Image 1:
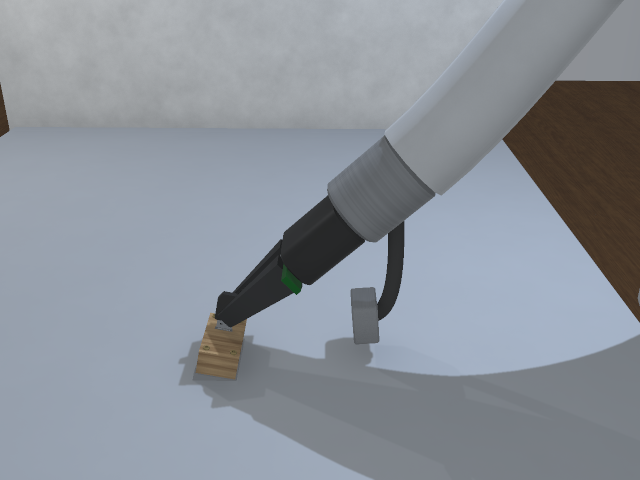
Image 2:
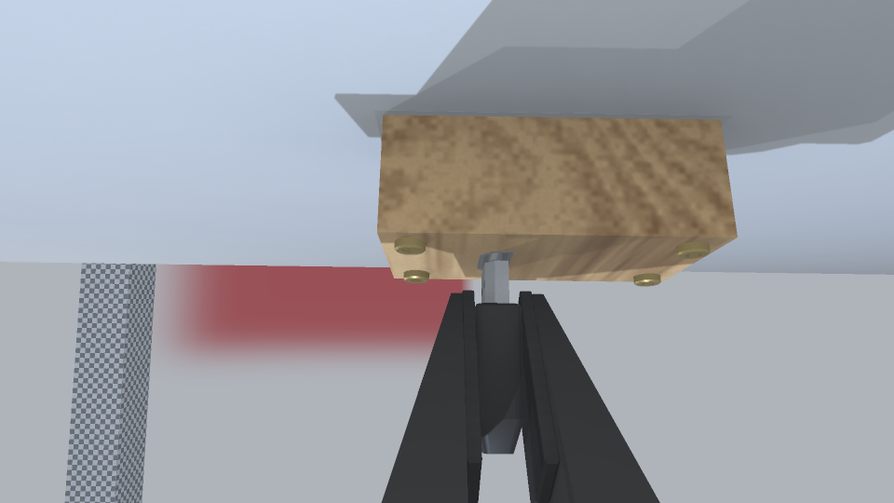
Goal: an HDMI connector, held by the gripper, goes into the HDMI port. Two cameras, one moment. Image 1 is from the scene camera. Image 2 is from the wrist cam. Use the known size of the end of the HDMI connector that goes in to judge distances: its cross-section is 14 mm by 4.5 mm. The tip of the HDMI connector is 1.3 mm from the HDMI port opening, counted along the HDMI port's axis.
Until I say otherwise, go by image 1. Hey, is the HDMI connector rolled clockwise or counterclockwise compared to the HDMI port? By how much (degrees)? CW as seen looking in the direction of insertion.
0 degrees
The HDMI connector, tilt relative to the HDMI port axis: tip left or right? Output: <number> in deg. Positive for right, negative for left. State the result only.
0
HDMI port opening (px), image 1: [223, 328]
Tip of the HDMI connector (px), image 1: [224, 327]
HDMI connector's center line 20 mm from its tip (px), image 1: [227, 308]
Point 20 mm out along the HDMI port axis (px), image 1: [227, 309]
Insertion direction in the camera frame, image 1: [-0.20, 0.88, 0.42]
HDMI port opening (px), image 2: [494, 262]
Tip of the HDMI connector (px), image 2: [493, 268]
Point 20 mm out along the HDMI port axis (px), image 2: [495, 360]
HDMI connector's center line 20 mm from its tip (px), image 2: [495, 367]
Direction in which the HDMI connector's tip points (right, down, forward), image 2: [0.01, -0.96, 0.28]
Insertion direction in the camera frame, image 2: [0.01, -0.96, 0.28]
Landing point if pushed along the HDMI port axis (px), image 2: [493, 262]
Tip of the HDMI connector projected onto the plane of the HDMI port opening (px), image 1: [223, 328]
